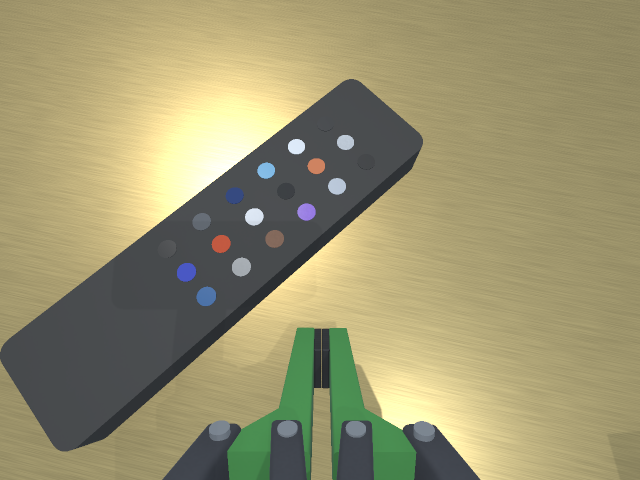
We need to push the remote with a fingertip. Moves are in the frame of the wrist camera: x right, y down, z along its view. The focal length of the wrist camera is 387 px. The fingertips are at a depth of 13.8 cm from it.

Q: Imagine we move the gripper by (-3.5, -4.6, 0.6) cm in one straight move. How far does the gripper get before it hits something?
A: About 2.2 cm

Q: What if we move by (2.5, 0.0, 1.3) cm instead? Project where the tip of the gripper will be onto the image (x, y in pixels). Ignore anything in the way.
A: (384, 337)
